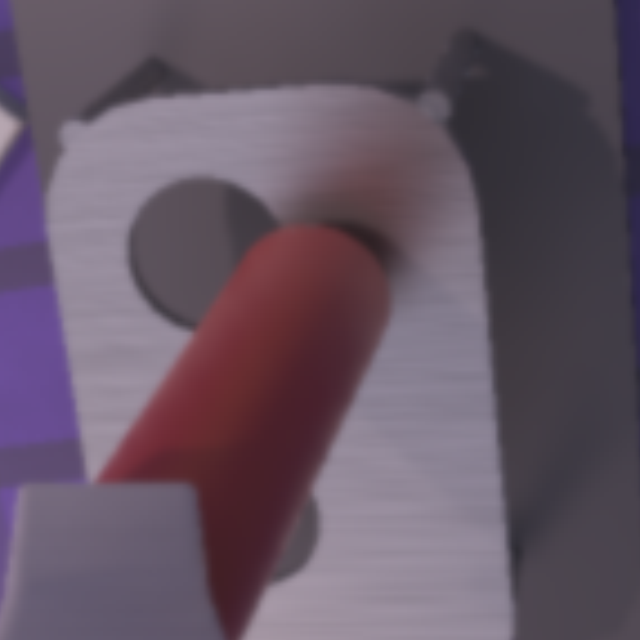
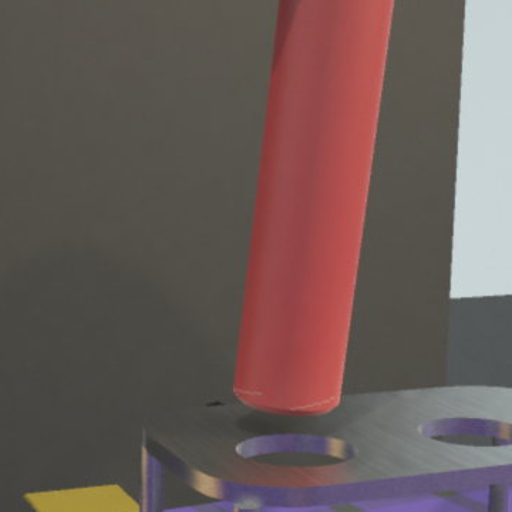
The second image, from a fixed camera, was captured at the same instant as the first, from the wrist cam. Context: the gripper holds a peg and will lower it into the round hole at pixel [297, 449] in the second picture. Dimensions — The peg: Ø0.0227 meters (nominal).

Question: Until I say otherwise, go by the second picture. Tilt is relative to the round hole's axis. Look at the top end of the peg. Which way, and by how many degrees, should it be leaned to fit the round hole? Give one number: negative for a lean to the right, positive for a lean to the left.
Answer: +5°
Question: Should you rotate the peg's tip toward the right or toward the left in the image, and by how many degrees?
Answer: Toward the right, 5°
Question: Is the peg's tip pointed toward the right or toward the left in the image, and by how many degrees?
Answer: Toward the left, 5°
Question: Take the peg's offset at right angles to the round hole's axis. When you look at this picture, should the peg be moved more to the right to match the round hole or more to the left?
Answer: right
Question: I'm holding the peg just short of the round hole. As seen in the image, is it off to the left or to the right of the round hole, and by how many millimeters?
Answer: To the left, 2.7 mm
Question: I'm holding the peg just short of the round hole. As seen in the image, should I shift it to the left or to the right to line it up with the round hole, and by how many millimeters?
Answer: To the right, 2.7 mm
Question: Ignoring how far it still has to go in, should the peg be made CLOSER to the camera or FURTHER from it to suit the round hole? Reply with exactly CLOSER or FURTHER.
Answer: CLOSER
